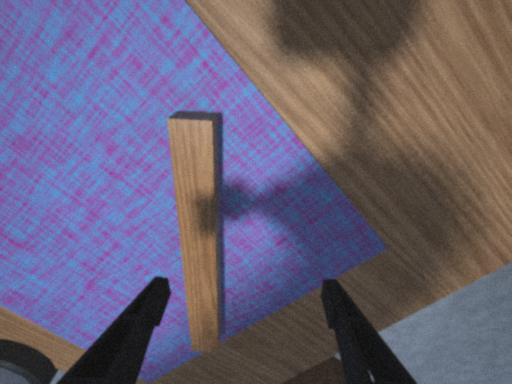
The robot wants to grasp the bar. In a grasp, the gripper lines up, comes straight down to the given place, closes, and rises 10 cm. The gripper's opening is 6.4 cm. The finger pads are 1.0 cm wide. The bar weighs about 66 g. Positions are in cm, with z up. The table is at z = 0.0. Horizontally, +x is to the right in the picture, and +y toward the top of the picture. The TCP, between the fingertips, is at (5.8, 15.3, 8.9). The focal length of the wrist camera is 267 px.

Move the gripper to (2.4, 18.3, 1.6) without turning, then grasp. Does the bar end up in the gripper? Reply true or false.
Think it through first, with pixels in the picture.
Open fingertips: (142, 156) and (247, 158)
Their height above the table: 1.6 cm
Way in: clear.
The fingers overlap it by 0.5 cm from their tips.
Width at the pads: 2.4 cm
Once gripped, the pads press on it head-on.
Weight: about 66 g
Center of mass: (202, 255), 8.3 cm horizontally from the middle of where it's gripped
The pads can hold that.
Answer: true
